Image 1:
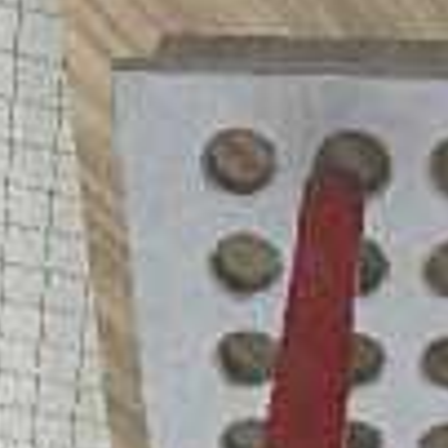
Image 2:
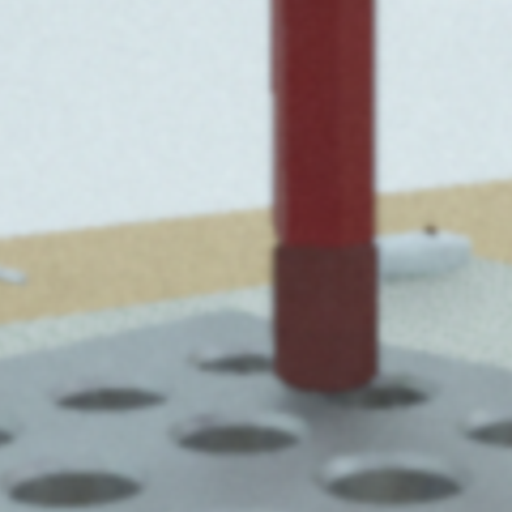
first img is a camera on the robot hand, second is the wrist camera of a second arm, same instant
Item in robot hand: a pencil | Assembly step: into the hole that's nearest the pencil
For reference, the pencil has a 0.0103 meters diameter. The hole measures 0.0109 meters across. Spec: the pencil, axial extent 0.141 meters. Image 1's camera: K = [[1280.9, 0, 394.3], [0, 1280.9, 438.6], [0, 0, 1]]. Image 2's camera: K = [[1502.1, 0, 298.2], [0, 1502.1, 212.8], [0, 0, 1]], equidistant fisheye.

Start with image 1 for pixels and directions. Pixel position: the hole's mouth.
(353, 169)

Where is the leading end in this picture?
(334, 193)

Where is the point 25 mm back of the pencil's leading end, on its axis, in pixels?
(326, 259)

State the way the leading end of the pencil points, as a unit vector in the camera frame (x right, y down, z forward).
[0.00, -0.55, 0.84]

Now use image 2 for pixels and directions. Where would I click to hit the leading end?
(326, 382)

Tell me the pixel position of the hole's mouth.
(376, 389)

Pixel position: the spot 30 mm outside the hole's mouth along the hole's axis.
(374, 77)

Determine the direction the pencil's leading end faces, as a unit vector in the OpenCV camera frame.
[0.01, 0.99, 0.16]

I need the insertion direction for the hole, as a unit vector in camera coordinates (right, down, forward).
[0.01, 0.99, 0.16]

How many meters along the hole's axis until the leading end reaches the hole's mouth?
0.0010 m

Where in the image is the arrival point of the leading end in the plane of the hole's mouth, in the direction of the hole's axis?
(326, 392)

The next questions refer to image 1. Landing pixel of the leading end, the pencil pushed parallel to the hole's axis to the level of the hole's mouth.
(334, 190)

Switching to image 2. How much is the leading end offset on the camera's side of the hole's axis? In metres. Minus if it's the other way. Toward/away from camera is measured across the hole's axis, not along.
+0.0007
